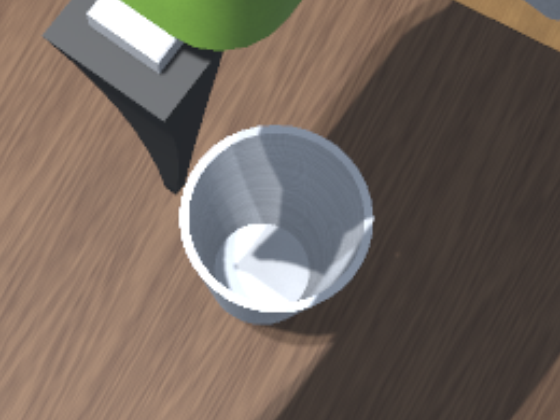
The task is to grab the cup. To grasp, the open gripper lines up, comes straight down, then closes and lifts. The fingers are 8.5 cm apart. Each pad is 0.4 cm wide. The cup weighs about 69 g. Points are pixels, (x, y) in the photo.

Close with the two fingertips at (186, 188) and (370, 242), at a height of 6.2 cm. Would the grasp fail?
No.
